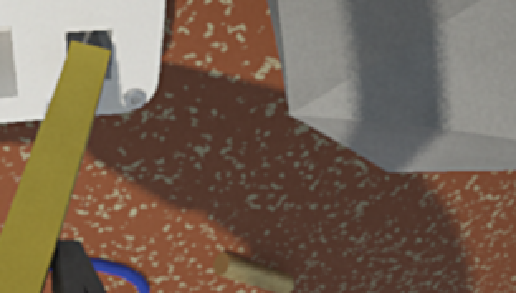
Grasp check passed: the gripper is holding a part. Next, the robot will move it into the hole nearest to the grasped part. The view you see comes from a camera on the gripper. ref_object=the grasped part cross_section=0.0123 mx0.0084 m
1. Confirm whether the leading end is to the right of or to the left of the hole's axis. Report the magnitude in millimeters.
1 mm left

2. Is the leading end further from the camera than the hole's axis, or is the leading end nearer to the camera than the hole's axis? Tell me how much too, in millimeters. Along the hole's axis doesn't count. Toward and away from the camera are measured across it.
0 mm

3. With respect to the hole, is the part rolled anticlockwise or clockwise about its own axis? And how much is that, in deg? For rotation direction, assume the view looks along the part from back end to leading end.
9° clockwise

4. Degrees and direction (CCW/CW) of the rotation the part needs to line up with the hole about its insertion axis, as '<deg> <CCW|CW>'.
9 CCW

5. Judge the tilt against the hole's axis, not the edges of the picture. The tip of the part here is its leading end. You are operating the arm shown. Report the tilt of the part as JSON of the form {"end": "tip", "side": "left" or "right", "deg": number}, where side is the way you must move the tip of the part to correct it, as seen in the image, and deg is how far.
{"end": "tip", "side": "left", "deg": 19}

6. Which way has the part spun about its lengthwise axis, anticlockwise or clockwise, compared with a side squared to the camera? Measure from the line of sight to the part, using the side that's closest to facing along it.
anticlockwise

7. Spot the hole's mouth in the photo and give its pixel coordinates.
[89, 56]

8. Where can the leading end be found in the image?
[87, 67]

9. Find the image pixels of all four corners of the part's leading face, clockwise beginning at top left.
[71, 40], [111, 50], [101, 93], [64, 84]

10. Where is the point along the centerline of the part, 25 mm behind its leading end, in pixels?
[61, 147]

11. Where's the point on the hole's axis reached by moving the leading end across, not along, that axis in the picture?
[91, 65]

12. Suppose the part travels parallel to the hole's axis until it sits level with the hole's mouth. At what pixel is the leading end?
[84, 59]
